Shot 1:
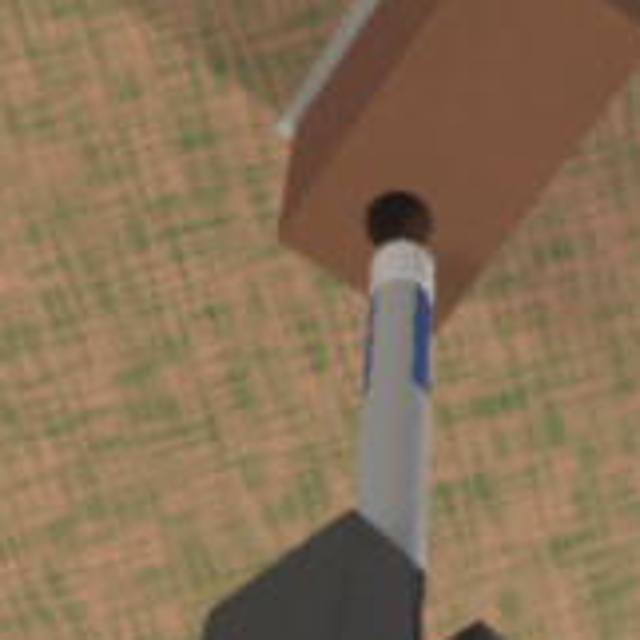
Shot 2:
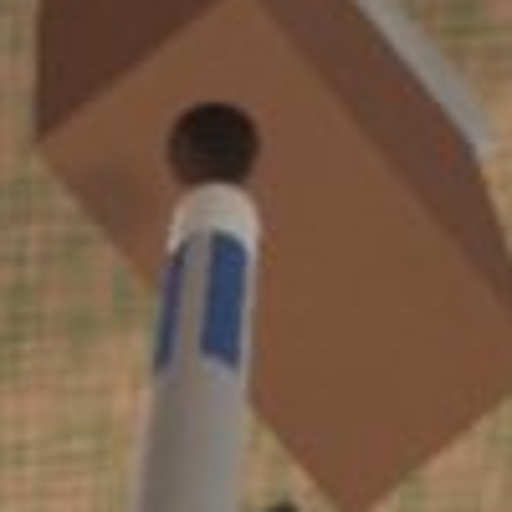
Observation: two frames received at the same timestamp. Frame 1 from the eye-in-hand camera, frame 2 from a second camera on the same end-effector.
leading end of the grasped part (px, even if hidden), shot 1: [402, 264]
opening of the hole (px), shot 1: [398, 223]
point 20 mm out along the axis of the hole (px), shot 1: [397, 283]
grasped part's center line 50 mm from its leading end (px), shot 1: [390, 501]
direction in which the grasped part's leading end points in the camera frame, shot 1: [-0.02, -0.62, 0.79]
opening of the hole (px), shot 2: [213, 148]
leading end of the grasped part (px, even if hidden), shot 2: [216, 221]
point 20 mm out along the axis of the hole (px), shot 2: [226, 254]
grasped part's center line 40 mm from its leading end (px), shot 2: [190, 458]
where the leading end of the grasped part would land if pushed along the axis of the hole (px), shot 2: [207, 153]
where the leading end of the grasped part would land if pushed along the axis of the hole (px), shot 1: [403, 225]
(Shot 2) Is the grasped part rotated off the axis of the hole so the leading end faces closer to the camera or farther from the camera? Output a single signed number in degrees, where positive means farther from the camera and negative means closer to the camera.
4
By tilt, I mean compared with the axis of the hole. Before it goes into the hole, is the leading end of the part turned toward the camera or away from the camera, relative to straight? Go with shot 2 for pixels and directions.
away
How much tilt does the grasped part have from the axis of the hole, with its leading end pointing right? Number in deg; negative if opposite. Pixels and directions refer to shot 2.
6
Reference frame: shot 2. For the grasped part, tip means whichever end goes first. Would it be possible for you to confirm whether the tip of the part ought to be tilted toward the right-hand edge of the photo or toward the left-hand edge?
It ought to be tilted toward the left-hand edge.
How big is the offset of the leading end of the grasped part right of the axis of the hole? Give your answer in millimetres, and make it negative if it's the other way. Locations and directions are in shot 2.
-0.6
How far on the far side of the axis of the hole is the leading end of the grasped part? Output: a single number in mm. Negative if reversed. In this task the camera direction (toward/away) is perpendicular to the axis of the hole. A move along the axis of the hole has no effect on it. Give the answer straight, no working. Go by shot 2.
0.5
